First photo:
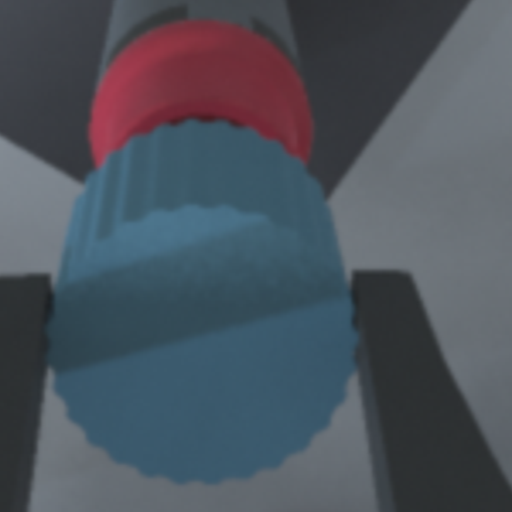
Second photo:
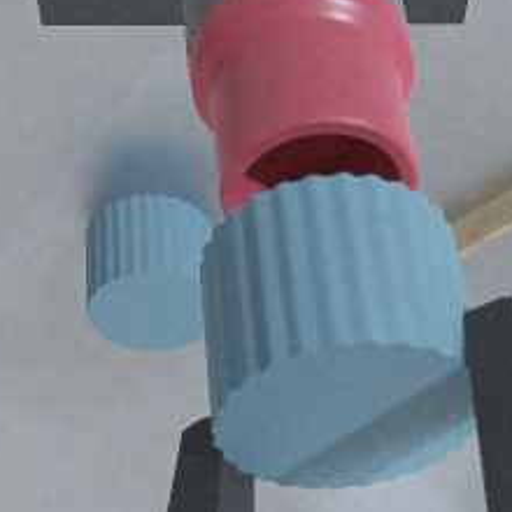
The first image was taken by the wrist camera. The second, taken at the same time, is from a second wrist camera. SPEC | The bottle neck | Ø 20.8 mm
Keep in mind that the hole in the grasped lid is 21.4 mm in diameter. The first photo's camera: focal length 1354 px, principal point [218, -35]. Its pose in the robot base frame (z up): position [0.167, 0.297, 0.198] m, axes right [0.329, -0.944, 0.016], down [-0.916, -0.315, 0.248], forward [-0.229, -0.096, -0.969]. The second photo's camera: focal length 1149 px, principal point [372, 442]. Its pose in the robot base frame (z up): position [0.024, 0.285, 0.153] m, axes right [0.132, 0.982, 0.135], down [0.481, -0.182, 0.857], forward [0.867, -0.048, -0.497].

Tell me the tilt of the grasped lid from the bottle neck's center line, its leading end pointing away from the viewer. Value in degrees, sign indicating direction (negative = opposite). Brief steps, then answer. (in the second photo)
If it were straight, the grasped lid would be seen about 51° from end-on
It's seen about 51° from end-on
Its rear end leans 51 - 51 = 0°
Final answer: 0
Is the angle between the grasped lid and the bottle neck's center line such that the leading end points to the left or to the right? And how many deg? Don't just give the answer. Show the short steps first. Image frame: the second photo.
Leading end at [328, 264]
10 mm back along its center line: [340, 347]
If it were straight, that would be at [340, 347]
The difference has a component of 0.0 px to the right
At about 10.64 px/mm, that's 0.0 / 10.64 = 0.0 mm
Its rear end leans asin(0.0 / 10) = 0° that way
Final answer: 0°
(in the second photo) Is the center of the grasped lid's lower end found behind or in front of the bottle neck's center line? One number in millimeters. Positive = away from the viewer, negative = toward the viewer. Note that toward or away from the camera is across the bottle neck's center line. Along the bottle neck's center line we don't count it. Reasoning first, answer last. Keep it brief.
The second photo: leading end at [328, 264], bottle neck at [320, 194]
The first photo: leading end at [201, 245], bottle neck at [202, 193]
Let g be the gap along the axis, d the offset away from the second photo's camera, and s the offset to the right in the second photo
s ≈ -0.2 mm
In the second photo it looks 6.7 mm out along the axis: 0.74 g + 0.67 d = 6.7
In the first photo it looks 4.8 mm out along the axis: 0.41 g - 0.84 d - 0.37 s = 4.8
Solving: g = 9.8 mm, d = -0.8 mm
Final answer: -0.8
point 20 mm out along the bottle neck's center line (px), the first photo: [203, 289]
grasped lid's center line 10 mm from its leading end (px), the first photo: [201, 297]
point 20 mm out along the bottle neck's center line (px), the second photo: [344, 353]
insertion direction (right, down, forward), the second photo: [-0.13, -0.86, 0.50]
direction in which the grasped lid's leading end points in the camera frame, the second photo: [-0.13, -0.86, 0.50]
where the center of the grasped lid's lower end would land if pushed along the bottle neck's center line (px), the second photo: [317, 189]
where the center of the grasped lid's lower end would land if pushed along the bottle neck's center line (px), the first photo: [200, 201]
